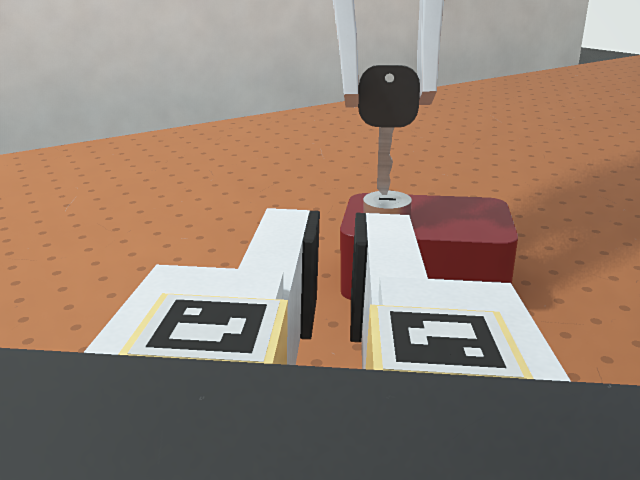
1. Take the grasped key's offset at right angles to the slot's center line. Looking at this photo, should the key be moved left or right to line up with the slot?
It should be moved right.
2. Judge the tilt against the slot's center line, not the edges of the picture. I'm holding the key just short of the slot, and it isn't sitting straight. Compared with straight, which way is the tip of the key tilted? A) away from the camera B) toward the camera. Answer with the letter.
B
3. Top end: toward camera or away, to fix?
toward
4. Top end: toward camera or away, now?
away
